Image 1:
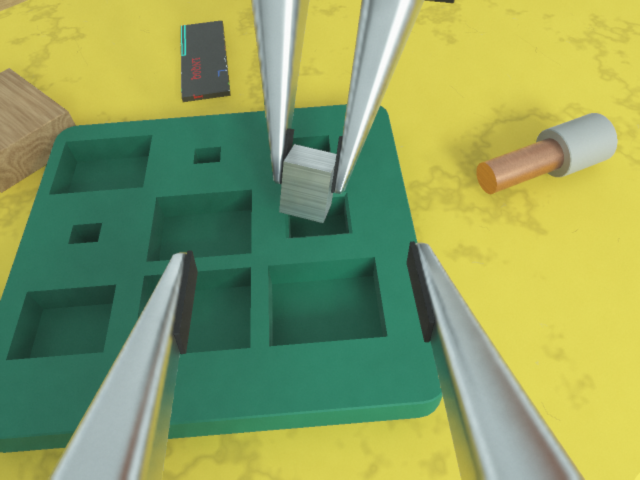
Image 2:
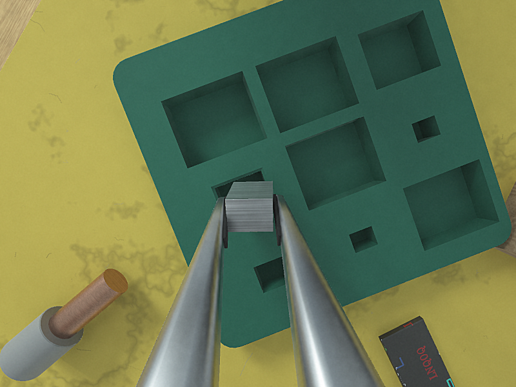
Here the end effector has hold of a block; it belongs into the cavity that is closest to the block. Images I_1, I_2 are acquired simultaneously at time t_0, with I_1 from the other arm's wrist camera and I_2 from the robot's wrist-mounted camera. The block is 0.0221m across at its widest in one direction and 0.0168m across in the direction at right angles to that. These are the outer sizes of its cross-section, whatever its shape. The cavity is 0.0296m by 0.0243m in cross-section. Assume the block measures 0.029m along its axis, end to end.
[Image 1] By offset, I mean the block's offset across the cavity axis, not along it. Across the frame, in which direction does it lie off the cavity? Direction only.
left
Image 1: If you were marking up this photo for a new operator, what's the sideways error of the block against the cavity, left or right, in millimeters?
Left, 6 mm
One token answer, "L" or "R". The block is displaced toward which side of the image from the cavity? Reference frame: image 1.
L
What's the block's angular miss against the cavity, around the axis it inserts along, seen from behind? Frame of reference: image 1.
19 degrees clockwise
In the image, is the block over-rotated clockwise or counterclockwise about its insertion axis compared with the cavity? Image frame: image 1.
clockwise
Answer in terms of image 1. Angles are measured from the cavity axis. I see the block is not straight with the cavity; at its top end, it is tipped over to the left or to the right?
It is tipped to the right.
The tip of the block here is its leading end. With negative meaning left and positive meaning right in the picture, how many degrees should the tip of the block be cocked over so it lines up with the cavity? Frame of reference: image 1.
10°
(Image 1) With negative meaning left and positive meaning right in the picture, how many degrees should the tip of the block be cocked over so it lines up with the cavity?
10°
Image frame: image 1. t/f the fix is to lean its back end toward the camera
true
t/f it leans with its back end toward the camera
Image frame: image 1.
false
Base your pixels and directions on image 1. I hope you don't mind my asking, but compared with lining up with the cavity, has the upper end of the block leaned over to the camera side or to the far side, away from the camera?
Far side
